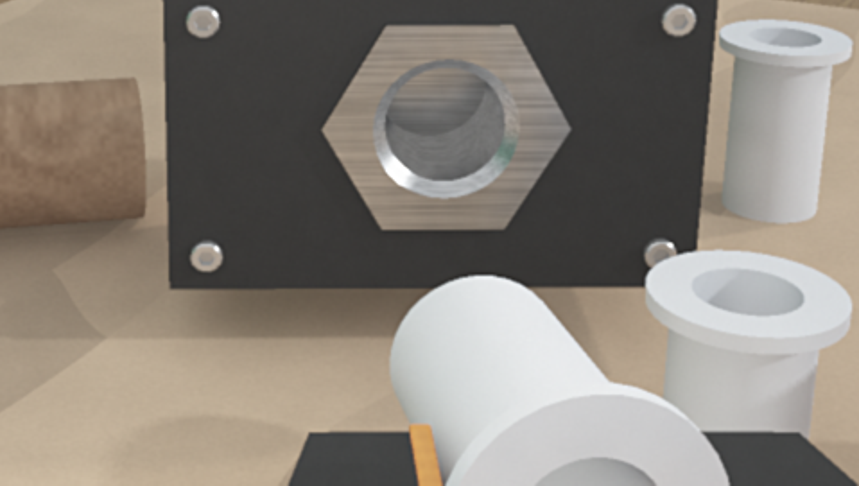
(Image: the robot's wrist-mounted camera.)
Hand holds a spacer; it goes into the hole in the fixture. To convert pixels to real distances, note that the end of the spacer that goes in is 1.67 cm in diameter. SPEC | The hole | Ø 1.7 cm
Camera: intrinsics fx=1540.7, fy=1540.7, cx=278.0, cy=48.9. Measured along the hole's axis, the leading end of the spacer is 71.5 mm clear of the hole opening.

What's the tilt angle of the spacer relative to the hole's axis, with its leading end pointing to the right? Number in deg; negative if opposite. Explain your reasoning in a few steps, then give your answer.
Leading end at x=475, y=359
20 mm back along its center line: x=540, y=458
If it were straight, that would be at x=508, y=476
The difference has a component of 36.1 px to the right
At about 12.18 px/mm, that's 36.1 / 12.18 = 3.0 mm
Its rear end leans asin(3.0 / 20) = 9° that way, so its leading end points to the left
Answer: -9
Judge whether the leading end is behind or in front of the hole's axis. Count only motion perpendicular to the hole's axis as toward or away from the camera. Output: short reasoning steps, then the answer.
Leading end at x=475, y=359, hole at x=446, y=129
Gap along the axis ≈ 71.5 mm
Pushed straight in, it lands at x=407, y=111
Its miss has a component of 29.0 px toward the viewer
Scale that way ≈ 6.74 px/mm
Offset = 29.0 / 6.74 = 4.3 mm
Answer: in front
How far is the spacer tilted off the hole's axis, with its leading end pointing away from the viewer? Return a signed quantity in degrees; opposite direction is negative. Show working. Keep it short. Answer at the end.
If it were straight, the spacer would be seen about 29° from end-on
It's seen about 28° from end-on
Its rear end leans 29 - 28 = 1° toward the viewer, so its leading end points away from the viewer
Answer: 1
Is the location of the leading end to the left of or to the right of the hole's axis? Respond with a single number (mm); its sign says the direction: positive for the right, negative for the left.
-4.5
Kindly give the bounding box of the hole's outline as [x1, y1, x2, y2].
[386, 72, 506, 185]
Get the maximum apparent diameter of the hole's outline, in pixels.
122 px
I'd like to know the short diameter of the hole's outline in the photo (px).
113 px
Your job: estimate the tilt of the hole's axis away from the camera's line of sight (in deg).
21 deg
